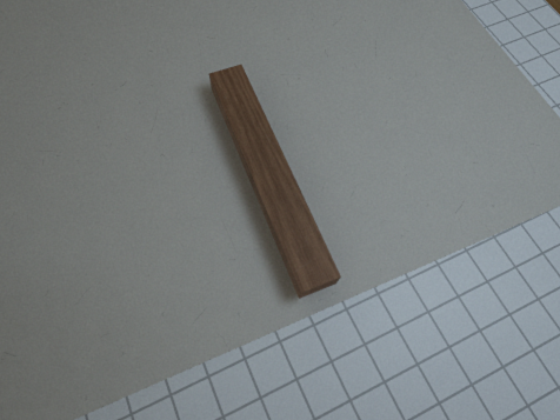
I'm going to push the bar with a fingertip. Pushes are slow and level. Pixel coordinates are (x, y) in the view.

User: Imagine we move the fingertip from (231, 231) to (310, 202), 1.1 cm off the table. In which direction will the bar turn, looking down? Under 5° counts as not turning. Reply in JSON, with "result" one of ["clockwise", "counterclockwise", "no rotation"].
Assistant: {"result": "counterclockwise"}
